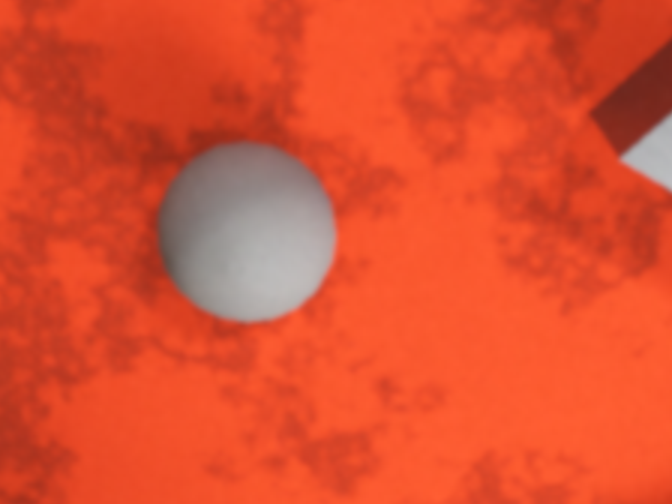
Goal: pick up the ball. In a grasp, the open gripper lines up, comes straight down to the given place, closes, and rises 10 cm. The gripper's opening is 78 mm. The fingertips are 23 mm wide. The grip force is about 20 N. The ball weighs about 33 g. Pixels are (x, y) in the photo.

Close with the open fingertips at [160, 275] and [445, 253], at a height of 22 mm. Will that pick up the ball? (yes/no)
yes
